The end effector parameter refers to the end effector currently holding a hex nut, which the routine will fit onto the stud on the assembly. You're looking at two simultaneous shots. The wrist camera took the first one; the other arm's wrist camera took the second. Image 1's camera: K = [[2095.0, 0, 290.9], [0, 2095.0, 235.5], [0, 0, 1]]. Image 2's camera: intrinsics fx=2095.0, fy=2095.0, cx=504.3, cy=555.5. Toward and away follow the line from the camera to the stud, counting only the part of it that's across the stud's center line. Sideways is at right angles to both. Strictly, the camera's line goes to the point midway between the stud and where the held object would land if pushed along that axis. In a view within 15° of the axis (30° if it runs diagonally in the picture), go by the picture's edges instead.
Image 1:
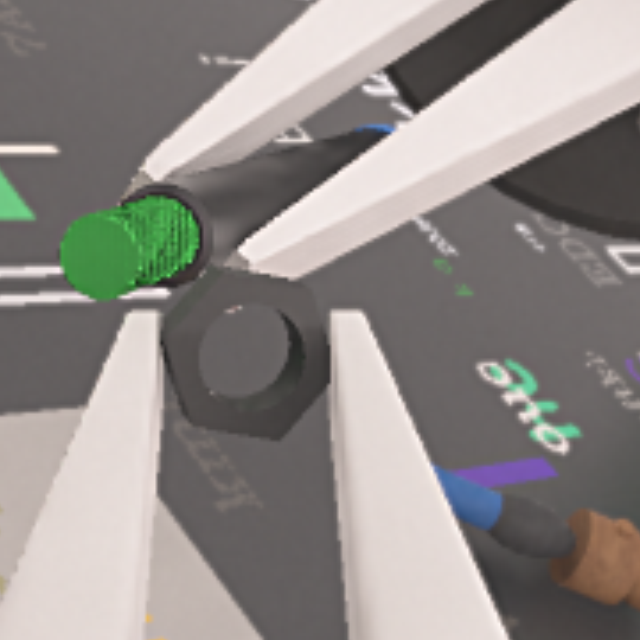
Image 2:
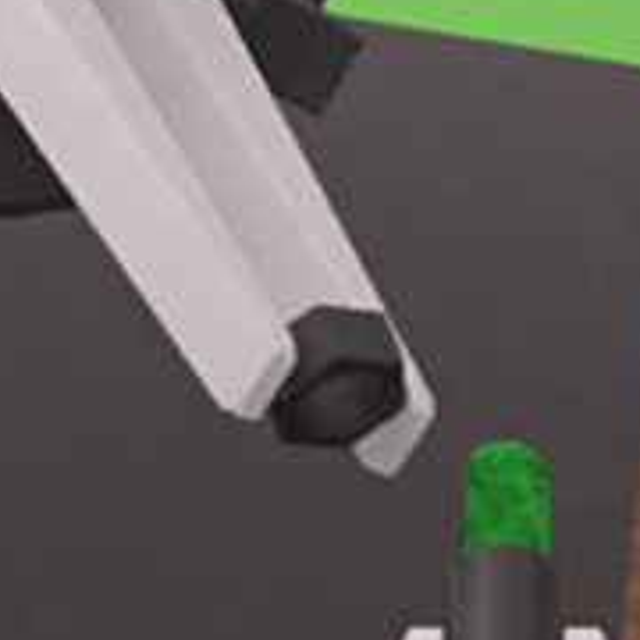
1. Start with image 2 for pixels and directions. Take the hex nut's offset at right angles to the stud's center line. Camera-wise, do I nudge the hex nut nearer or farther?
farther

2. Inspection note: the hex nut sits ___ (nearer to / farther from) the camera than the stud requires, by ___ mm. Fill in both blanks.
Nearer to, 2.3 mm

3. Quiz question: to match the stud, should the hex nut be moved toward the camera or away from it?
Away from it

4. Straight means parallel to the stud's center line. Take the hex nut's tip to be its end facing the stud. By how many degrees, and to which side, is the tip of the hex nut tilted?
21° to the right

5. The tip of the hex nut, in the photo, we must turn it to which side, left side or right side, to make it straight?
left

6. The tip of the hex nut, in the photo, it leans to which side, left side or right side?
right

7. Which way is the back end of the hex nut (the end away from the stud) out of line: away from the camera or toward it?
Toward it

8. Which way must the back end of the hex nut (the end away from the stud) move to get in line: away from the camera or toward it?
Away from the camera

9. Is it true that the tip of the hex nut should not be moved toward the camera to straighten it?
No

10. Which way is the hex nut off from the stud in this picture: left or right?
left

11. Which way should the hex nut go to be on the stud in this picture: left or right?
right
